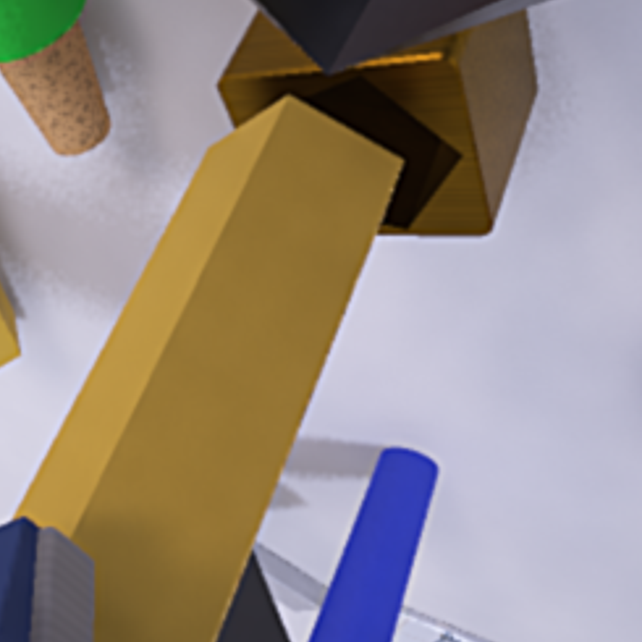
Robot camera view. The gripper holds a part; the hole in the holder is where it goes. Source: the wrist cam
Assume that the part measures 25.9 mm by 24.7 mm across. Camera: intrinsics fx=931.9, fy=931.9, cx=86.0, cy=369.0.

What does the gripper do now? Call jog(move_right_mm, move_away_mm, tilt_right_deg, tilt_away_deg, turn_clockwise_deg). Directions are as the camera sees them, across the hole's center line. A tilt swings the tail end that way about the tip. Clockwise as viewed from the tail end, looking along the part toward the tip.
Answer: jog(4.8, 0.6, 0, 0, 10)
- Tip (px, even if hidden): (308, 170)
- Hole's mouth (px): (353, 159)
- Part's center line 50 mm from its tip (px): (160, 495)
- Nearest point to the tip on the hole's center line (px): (341, 187)
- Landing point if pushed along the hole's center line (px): (320, 143)
